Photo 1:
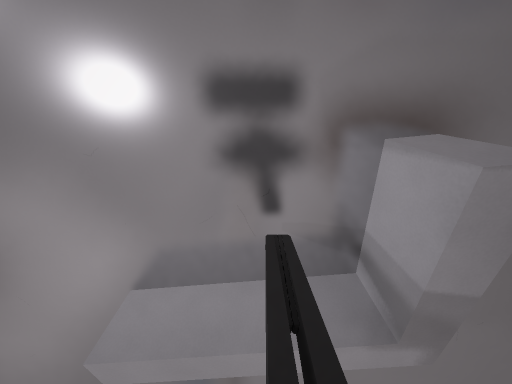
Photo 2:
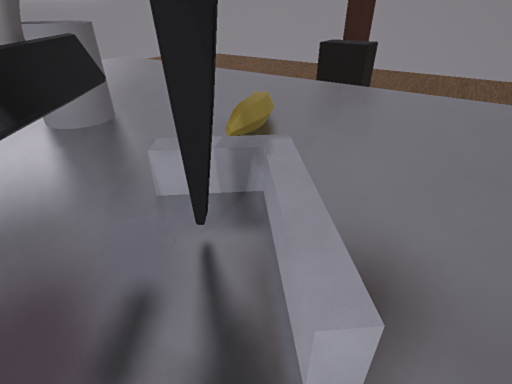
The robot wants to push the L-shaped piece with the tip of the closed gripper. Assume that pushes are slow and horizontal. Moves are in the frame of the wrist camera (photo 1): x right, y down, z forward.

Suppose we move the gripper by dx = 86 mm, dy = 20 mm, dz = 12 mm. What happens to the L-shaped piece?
It slides, and turns clockwise by about 15° (seen from above).
